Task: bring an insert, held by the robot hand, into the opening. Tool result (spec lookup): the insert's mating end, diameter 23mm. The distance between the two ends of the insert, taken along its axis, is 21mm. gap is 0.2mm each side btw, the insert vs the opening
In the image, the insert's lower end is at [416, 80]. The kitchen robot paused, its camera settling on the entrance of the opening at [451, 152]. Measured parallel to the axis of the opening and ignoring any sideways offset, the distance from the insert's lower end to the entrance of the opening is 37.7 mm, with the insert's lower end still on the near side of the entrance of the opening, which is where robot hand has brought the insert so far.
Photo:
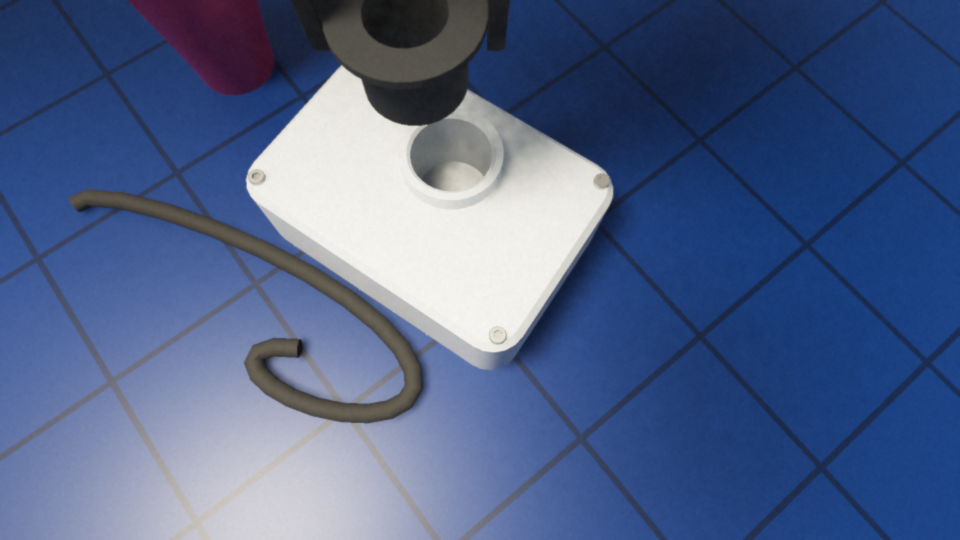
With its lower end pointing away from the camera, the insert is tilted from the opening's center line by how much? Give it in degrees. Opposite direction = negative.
0
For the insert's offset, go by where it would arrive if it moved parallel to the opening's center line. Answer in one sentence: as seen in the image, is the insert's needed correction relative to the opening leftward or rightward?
Its needed correction is rightward.
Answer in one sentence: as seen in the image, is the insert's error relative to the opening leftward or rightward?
Its error is leftward.
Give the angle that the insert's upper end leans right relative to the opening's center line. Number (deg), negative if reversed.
-1
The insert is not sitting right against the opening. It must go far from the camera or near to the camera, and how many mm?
Far from the camera, by 3.4 mm.
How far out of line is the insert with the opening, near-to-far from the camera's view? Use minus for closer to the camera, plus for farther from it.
-3.4 mm
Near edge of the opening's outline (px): [454, 189]
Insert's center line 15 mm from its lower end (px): [408, 33]
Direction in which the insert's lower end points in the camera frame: [0.00, 0.32, 0.95]
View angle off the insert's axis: 37°
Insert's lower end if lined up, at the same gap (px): [446, 65]
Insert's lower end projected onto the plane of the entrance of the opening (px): [427, 165]
